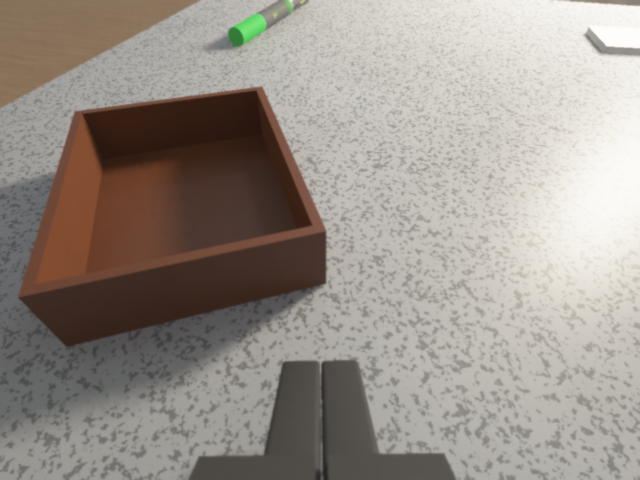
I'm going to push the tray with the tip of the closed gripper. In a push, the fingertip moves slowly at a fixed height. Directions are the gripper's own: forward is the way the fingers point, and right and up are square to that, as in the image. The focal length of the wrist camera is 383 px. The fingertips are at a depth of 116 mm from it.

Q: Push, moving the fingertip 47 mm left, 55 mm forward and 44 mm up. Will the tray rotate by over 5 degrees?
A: No

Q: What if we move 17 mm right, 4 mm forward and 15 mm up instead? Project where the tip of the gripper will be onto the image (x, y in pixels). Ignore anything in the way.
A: (375, 322)

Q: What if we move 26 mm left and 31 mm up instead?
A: (231, 274)

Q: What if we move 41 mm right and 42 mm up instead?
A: (462, 234)
